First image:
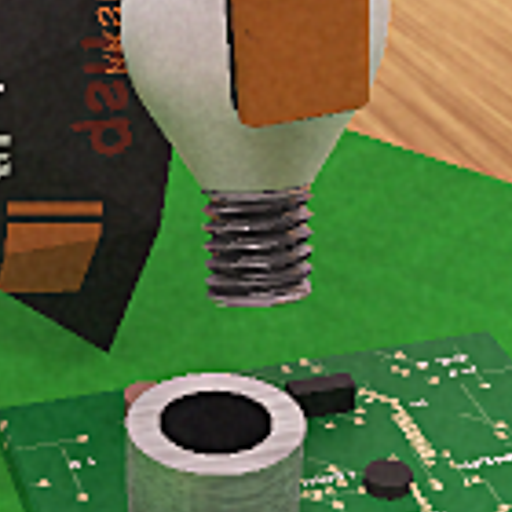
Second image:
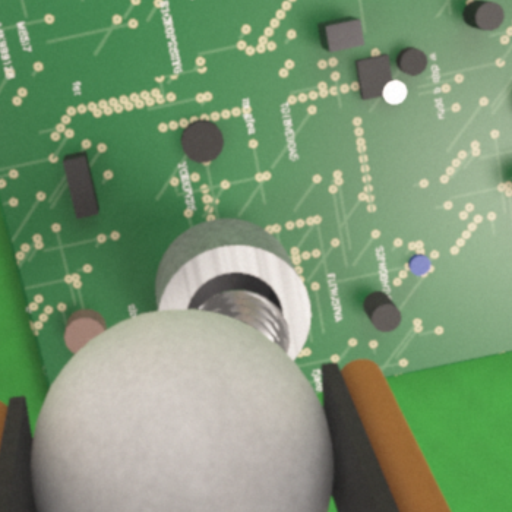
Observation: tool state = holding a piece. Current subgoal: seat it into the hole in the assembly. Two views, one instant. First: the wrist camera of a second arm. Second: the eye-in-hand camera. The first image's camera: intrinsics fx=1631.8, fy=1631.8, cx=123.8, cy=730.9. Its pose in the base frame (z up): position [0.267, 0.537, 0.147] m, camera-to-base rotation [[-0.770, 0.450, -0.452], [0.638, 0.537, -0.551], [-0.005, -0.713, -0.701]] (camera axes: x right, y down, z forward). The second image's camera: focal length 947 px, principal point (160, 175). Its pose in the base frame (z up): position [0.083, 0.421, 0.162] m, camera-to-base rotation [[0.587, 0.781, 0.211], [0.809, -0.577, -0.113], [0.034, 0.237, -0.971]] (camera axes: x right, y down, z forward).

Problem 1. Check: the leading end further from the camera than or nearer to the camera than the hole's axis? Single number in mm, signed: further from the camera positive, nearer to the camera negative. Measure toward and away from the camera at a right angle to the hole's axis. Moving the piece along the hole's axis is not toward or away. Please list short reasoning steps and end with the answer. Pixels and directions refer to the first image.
The first image: leading end at (259, 296), hole at (215, 421)
The second image: leading end at (242, 334), hole at (234, 318)
Let g be the gap along the axis, d the offset away from the first image's camera, and s the offset to the right in the first image
s ≈ 4.9 mm
In the first image it looks 15.9 mm out along the axis: 0.83 g + 0.56 d - 0.01 s = 15.9
In the second image it looks 0.4 mm across the axis (right is positive): -0.91 d + 0.41 s = 0.4
Solving: g = 18.0 mm, d = 1.8 mm
Answer: 1.8
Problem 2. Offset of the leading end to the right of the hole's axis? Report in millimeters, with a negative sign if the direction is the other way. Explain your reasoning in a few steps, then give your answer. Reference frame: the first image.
Leading end at (259, 296), hole at (215, 421)
Gap along the axis ≈ 18.0 mm
Pushed straight in, it lands at (252, 416)
Its miss has a component of 35.9 px to the right
Scale that way ≈ 7.39 px/mm
Offset = 35.9 / 7.39 = 4.9 mm
Answer: 4.9
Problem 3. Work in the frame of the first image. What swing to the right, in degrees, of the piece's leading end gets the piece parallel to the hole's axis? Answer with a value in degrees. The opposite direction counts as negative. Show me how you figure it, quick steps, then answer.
Leading end at (259, 296)
20 mm back along its center line: (255, 131)
If it were straight, that would be at (267, 146)
The difference has a component of 12.4 px to the left
At about 8.27 px/mm, that's 12.4 / 8.27 = 1.5 mm
Its back end leans asin(1.5 / 20) = 4° that way, so its leading end points to the right
Answer: -4
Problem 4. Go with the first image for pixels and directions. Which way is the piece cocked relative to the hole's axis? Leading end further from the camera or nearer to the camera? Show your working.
If it were straight, the piece would be seen about 60° from end-on
It's seen about 78° from end-on
Its back end leans 78 - 60 = 18° further from the camera, so its leading end points nearer to the camera
Answer: nearer
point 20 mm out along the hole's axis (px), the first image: (221, 288)
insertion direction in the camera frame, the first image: [0.01, 0.71, 0.70]
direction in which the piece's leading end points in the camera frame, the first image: [0.06, 0.89, 0.45]
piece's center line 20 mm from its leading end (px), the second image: (208, 404)
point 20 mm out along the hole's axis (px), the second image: (250, 374)
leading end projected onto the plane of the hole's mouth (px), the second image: (228, 288)
